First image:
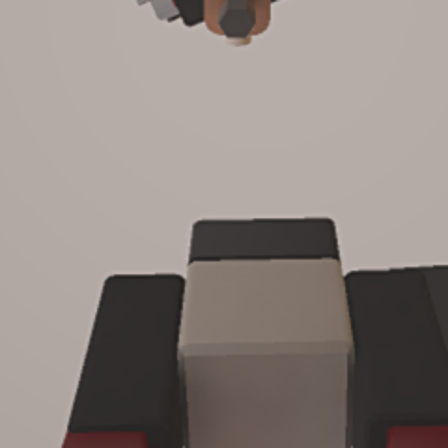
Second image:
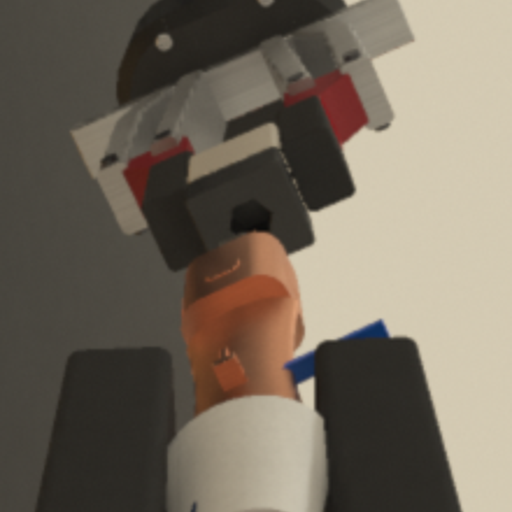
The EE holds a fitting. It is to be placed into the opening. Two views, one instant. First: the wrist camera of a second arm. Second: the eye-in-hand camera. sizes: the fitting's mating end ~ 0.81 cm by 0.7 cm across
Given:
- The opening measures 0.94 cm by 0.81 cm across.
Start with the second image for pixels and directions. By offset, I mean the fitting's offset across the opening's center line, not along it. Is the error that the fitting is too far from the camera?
No
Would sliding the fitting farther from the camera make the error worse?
No
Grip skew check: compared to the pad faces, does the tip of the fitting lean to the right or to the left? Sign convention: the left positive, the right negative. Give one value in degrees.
0
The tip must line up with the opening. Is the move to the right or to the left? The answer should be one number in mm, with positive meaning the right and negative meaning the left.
2
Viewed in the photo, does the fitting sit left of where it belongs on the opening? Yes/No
Yes
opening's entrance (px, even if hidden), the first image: x=264, y=272
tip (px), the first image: x=236, y=24
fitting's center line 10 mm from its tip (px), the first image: x=237, y=7
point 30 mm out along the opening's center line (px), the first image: x=262, y=167
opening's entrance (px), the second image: x=250, y=222
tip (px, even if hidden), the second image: x=240, y=256
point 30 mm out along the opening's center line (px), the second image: x=254, y=289
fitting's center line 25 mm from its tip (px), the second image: x=243, y=343
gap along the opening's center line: 58 mm
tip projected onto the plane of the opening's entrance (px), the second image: x=237, y=135
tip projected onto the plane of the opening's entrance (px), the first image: x=228, y=171
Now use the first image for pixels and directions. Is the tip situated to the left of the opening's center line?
yes
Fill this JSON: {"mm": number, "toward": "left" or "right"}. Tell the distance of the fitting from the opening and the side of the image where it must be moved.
{"mm": 6, "toward": "right"}
